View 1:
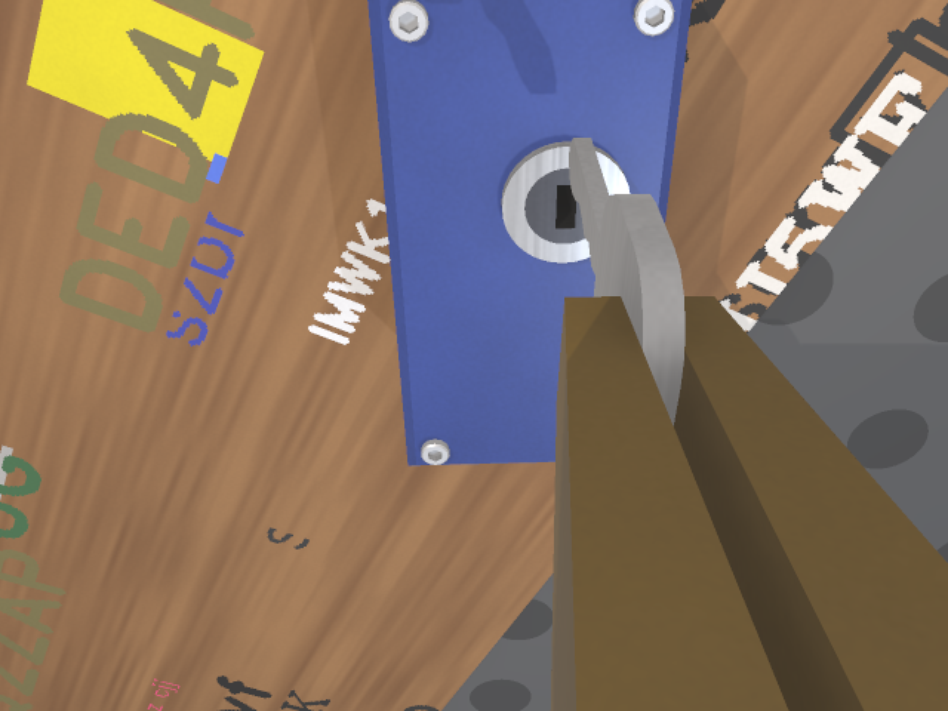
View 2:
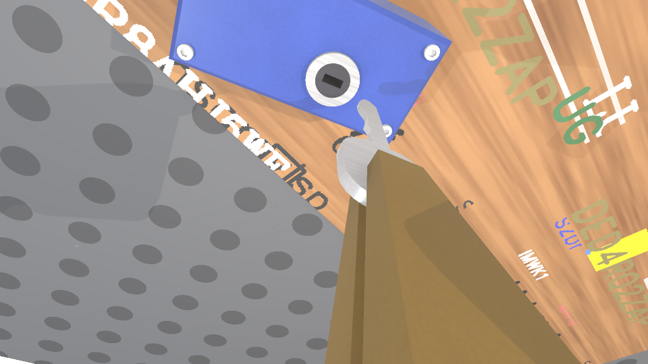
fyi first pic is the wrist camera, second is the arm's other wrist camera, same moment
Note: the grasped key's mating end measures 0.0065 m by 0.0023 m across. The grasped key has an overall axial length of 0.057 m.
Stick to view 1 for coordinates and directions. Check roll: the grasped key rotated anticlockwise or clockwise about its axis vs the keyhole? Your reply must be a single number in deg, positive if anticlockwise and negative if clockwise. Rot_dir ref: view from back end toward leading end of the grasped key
-1
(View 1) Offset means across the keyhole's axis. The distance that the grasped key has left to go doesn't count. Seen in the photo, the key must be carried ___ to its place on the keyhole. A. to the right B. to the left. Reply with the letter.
B
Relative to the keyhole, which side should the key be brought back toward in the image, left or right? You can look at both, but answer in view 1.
Left
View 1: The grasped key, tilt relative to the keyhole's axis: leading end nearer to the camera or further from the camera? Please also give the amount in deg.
0°
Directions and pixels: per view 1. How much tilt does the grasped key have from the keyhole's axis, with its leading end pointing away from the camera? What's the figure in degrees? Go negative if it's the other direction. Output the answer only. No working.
0
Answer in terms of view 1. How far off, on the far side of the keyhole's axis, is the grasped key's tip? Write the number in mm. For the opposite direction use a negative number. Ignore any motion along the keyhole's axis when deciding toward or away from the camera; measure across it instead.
-11.6
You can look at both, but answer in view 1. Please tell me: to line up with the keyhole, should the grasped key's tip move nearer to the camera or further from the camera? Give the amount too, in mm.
Further, 11.6 mm
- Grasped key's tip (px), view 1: [577, 152]
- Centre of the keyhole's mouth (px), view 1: [566, 207]
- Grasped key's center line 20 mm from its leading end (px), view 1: [596, 221]
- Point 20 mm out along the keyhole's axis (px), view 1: [581, 275]
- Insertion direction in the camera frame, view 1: [-0.02, -0.59, 0.81]
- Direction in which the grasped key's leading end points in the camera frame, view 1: [-0.02, -0.59, 0.81]
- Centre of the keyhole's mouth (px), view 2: [332, 81]
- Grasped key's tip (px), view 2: [365, 103]
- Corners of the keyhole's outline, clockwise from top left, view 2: [325, 73], [343, 81], [340, 88], [321, 81]
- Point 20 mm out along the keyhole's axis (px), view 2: [335, 104]
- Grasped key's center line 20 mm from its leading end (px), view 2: [372, 130]
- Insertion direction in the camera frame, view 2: [-0.02, -0.59, 0.81]
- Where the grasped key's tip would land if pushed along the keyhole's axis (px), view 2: [362, 94]
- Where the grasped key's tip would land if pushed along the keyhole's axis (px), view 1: [571, 130]
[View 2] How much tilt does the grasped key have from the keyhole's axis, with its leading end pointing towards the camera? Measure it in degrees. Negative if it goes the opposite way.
0
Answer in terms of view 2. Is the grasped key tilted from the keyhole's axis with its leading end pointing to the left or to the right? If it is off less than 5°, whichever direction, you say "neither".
neither
